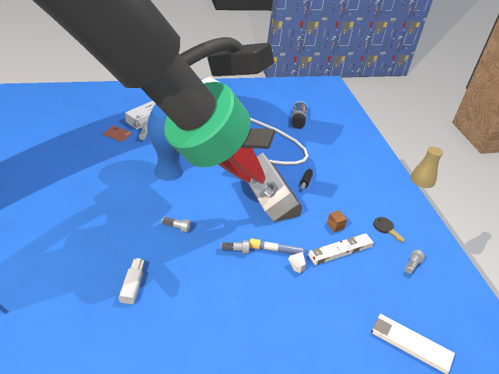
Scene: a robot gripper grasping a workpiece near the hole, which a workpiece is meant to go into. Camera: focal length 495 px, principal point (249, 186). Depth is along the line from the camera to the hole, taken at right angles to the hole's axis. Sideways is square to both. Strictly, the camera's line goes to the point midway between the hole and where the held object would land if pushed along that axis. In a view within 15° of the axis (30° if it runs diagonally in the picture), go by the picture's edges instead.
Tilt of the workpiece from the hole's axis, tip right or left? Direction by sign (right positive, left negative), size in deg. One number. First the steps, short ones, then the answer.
Tip at (269, 193)
20 mm back along its center line: (260, 185)
If it were straight, that would be at (262, 184)
The difference has a component of 1.5 px left
At about 0.83 px/mm, that's 1.5 / 0.83 = 1.8 mm
Its back end leans asin(1.8 / 20) = 5° that way, so its tip points right
Answer: 5

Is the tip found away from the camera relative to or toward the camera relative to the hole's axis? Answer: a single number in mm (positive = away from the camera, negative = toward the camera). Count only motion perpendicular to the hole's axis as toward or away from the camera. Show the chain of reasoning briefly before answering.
Tip at (269, 193), hole at (269, 188)
Gap along the axis ≈ 1.8 mm
Pushed straight in, it lands at (270, 193)
Its miss has a component of 4.8 px toward the camera
Scale that way ≈ 0.61 px/mm
Offset = 4.8 / 0.61 = 7.9 mm
Answer: -7.9
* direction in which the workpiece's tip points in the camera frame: [0.57, 0.49, 0.66]
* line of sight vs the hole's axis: 41°
